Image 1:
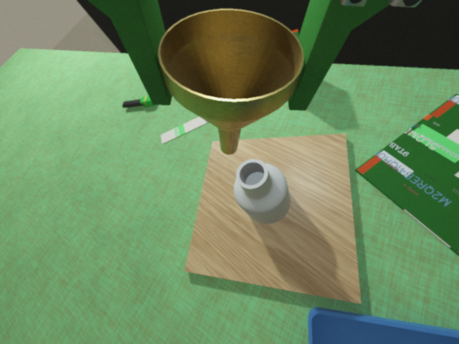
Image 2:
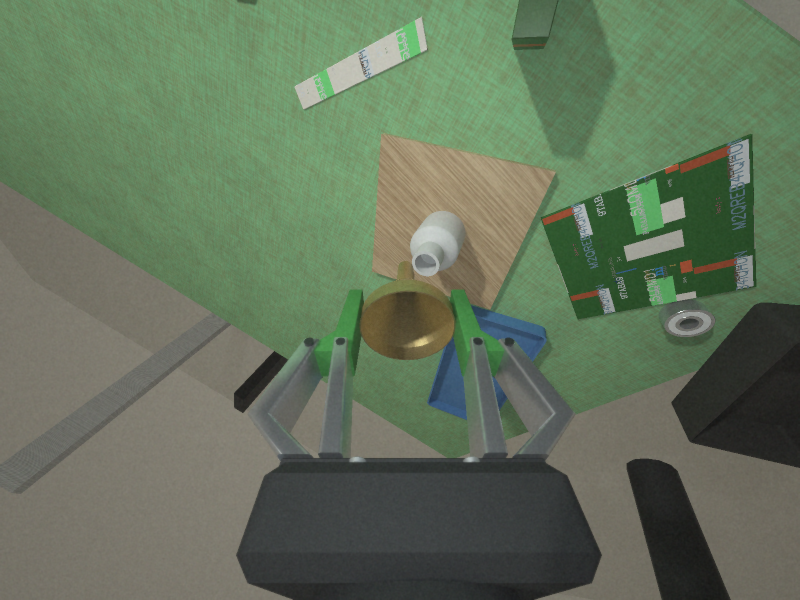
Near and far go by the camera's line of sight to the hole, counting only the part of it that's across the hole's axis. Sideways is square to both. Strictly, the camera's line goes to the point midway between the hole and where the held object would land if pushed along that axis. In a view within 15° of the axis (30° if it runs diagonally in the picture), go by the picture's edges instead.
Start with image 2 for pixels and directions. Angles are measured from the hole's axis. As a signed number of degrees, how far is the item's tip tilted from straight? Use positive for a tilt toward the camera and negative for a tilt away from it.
-9.1°
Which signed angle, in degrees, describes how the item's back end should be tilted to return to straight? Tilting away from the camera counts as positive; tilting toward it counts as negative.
+9.1°
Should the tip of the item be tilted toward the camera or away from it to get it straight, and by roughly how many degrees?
Toward the camera, 9.1°
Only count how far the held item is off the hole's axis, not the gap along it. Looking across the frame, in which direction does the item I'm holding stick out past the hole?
To the left.
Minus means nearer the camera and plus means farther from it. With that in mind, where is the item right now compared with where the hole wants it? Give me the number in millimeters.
-4 mm
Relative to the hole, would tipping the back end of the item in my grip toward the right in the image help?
No
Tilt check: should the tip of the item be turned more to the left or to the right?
right
